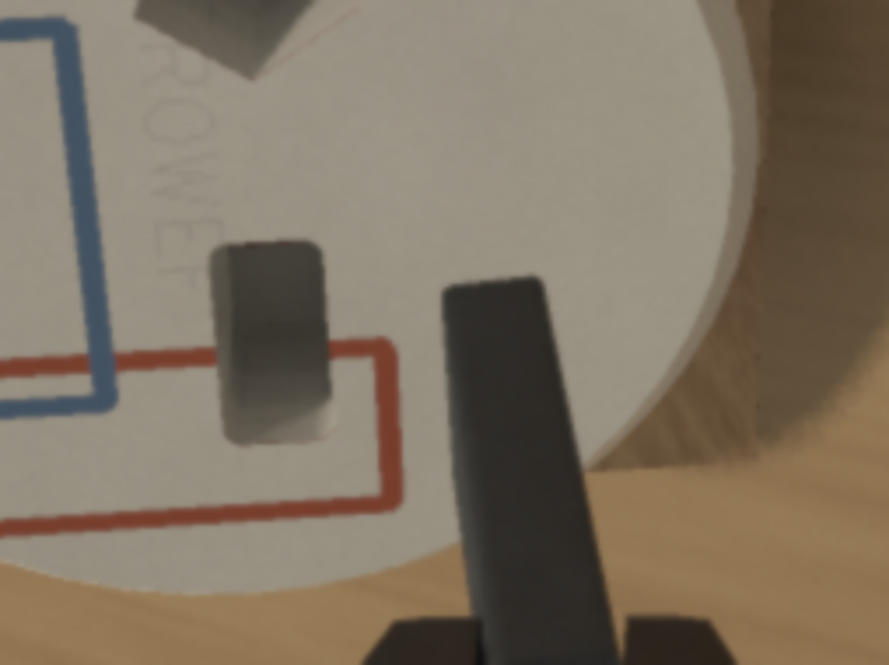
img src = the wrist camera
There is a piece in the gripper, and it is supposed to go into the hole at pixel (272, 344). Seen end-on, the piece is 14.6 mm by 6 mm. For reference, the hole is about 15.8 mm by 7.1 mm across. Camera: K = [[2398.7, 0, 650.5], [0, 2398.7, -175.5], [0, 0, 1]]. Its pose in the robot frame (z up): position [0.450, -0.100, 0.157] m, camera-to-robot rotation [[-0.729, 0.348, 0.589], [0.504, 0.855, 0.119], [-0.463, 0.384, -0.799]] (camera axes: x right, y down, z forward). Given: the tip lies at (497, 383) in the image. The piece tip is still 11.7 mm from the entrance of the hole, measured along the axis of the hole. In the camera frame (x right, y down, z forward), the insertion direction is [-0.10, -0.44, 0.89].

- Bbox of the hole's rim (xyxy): [206, 238, 335, 447]
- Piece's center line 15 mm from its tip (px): (528, 564)
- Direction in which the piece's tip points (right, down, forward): [-0.16, -0.42, 0.89]
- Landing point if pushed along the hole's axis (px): (489, 261)
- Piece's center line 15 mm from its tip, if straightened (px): (511, 567)
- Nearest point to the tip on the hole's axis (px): (264, 471)
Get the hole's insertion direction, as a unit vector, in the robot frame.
[0.45, -0.32, -0.83]
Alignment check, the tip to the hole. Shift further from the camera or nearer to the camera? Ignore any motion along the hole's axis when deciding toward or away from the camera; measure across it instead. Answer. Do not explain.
Further
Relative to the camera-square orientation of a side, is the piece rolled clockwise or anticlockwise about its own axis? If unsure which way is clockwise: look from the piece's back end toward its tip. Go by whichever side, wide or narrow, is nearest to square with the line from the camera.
Clockwise
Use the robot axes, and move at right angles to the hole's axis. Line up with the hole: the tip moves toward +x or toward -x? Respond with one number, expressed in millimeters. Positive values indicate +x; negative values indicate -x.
12
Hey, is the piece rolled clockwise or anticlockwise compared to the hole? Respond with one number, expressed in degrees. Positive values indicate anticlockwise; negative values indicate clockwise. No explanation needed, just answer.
1.4
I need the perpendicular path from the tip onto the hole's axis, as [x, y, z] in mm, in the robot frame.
[12.4, -2.2, 7.5]
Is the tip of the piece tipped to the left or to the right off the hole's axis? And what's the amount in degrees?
3.4° left
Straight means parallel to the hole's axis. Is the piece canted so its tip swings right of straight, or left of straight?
Left
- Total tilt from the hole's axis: 3.4°
